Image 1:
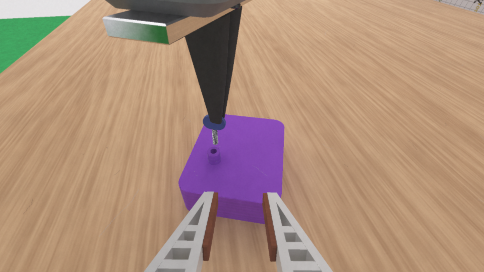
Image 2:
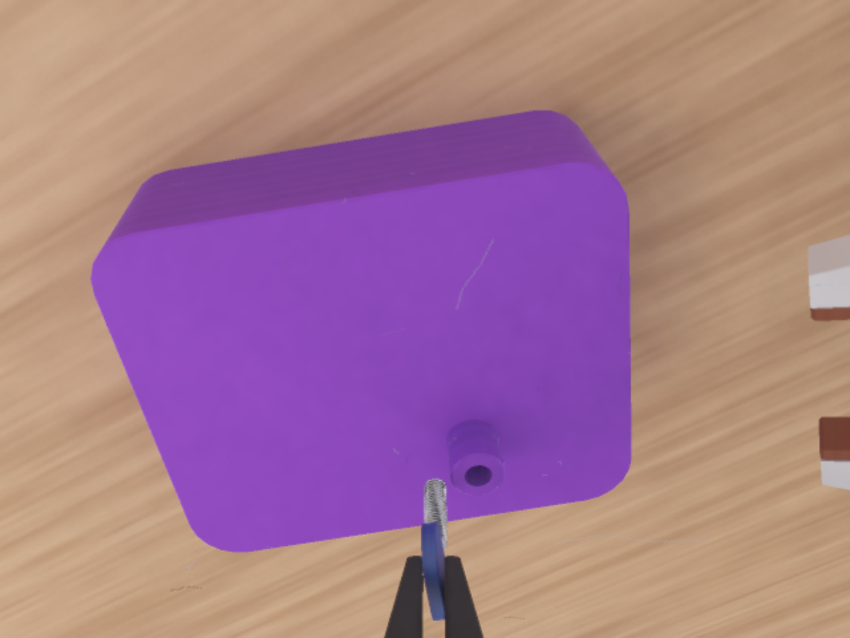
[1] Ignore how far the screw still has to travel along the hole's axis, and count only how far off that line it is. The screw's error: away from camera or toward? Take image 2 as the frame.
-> Away from the camera.
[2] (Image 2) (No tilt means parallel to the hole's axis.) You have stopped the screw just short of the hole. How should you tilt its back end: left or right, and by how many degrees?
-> Right, 4°
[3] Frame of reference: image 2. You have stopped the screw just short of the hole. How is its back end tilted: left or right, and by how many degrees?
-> Left, 4°
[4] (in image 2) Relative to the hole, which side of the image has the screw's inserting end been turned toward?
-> Right
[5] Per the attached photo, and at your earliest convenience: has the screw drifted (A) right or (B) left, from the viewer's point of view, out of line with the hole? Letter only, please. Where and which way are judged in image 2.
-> B
